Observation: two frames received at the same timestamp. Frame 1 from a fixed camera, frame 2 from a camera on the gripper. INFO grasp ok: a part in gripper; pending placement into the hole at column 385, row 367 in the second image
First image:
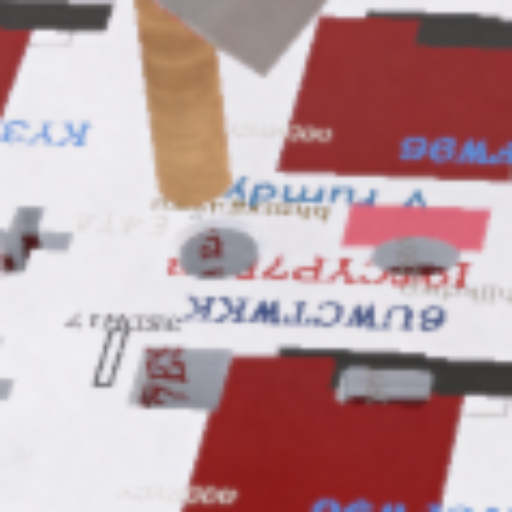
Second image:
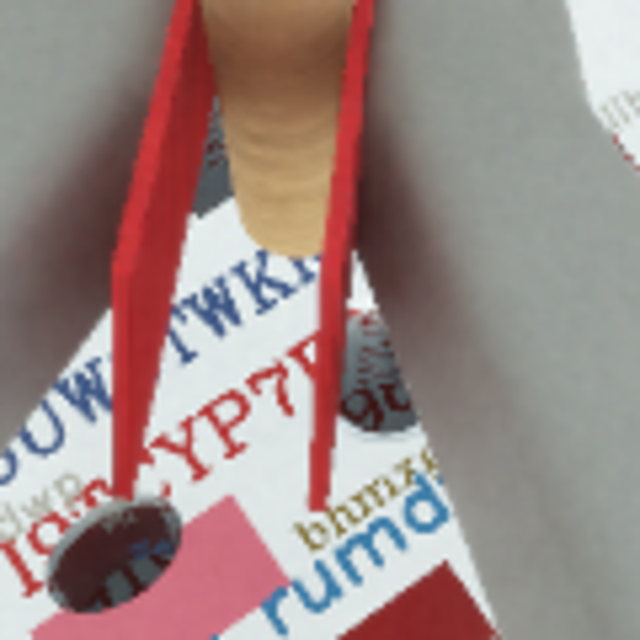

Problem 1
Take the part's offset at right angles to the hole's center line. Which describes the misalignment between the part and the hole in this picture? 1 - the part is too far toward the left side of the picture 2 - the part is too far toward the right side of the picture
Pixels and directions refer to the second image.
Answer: 1

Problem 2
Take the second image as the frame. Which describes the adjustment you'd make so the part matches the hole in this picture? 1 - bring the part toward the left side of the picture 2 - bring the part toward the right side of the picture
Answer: 2

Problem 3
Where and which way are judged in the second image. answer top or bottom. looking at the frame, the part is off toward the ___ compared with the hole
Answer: top
